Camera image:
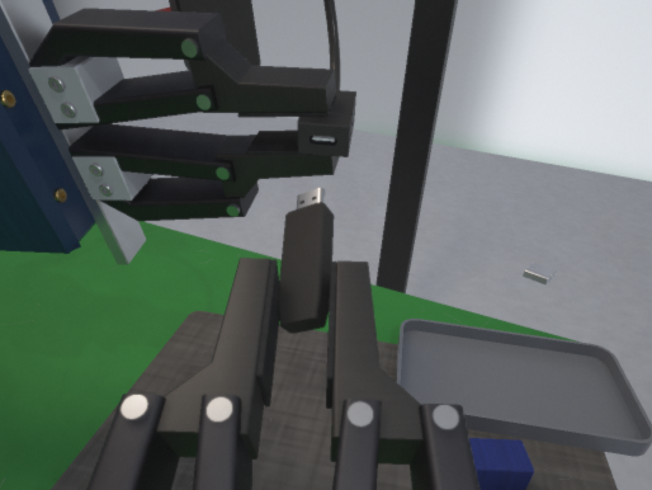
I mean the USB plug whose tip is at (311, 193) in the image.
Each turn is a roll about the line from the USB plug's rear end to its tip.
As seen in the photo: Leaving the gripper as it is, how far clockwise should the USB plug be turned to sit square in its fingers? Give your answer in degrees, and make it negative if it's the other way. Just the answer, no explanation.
28

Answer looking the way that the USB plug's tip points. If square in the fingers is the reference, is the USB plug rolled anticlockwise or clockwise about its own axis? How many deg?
Anticlockwise, 28°

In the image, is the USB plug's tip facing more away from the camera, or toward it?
Away
